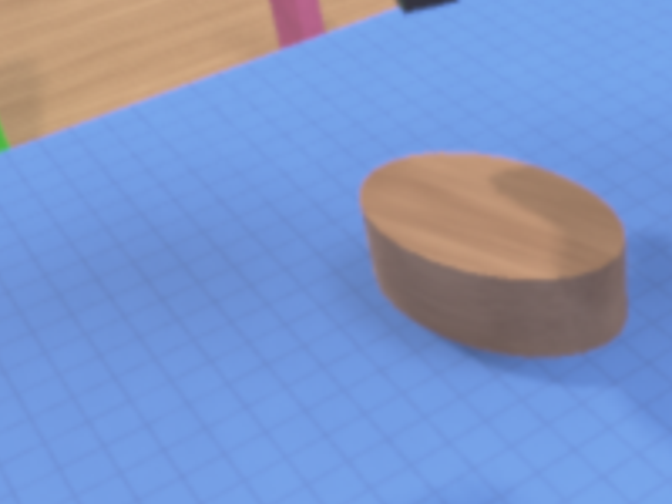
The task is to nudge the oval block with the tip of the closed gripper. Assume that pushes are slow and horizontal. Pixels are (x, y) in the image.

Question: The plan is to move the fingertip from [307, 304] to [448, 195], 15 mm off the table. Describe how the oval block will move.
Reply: It slides, and turns clockwise by about 45° (seen from above).
